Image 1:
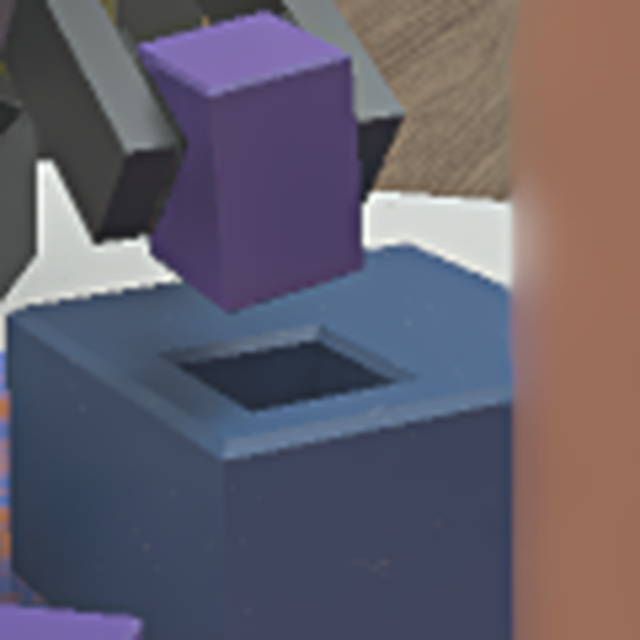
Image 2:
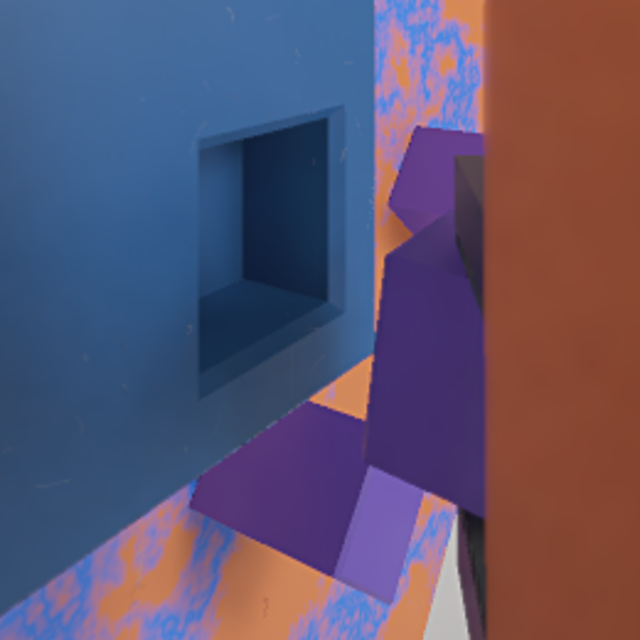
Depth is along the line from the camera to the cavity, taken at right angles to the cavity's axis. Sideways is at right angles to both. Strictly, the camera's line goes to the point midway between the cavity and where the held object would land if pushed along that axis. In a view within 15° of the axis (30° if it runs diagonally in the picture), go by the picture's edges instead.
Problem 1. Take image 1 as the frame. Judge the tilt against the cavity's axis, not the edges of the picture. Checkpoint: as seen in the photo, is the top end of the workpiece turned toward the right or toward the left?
left

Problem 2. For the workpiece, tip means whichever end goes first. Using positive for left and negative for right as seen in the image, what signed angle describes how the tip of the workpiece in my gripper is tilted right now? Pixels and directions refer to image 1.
-3.8°

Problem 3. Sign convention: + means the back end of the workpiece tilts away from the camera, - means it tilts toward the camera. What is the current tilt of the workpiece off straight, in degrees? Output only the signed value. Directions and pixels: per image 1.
-8.9

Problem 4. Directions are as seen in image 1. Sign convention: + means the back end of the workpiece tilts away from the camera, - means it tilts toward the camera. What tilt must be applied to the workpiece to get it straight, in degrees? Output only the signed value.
+8.9

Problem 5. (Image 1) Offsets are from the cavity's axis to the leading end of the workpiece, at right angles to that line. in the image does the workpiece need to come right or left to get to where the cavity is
right

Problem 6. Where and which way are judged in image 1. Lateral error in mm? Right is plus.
-3.8 mm

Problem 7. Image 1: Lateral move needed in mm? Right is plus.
3.8 mm

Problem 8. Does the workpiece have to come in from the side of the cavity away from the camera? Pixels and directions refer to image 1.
No

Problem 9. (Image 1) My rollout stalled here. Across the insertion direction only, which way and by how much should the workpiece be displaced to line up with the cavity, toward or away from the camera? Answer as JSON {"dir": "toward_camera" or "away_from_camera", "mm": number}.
{"dir": "away_from_camera", "mm": 5.9}

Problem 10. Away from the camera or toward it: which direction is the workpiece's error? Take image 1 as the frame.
Toward the camera.
